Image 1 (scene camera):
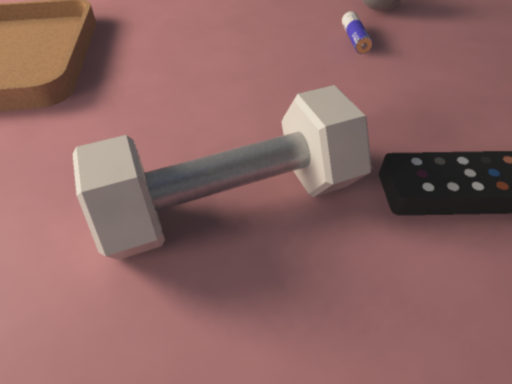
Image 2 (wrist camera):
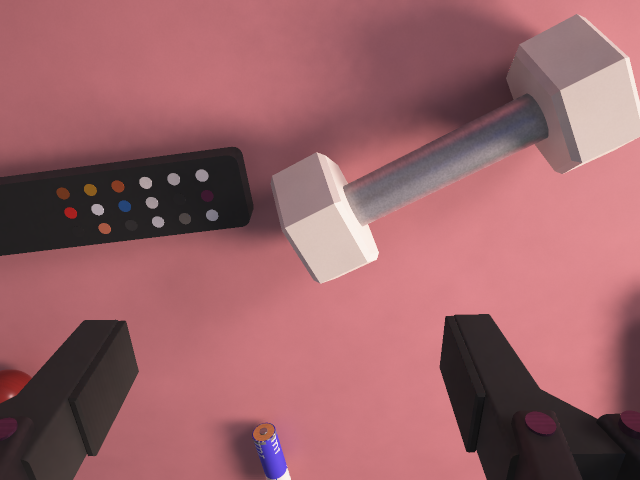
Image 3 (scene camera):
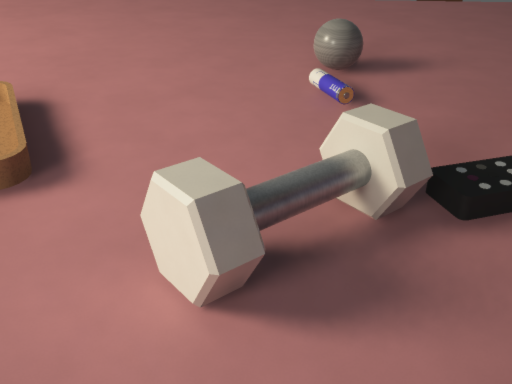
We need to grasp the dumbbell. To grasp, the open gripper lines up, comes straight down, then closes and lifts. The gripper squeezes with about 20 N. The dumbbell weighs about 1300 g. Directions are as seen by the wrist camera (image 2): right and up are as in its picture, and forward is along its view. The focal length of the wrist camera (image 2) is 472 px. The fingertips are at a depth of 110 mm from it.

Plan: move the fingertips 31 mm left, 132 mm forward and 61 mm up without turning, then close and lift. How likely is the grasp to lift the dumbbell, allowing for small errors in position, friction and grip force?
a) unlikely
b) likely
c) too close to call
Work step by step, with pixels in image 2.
Open fingertips: (173, 170) and (313, 167)
Their height above the table: 32 mm
Way in: a finger hits the dumbbell at (332, 200).
Answer: a

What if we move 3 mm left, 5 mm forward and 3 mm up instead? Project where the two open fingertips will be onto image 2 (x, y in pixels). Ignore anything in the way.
(128, 330) and (424, 325)

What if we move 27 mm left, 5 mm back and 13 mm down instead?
(5, 410) and (327, 406)

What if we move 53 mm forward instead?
(193, 311) and (402, 308)

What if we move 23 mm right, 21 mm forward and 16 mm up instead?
(246, 270) and (505, 266)

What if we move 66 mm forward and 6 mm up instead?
(203, 289) and (396, 286)

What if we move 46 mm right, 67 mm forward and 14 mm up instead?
(326, 269) and (519, 266)
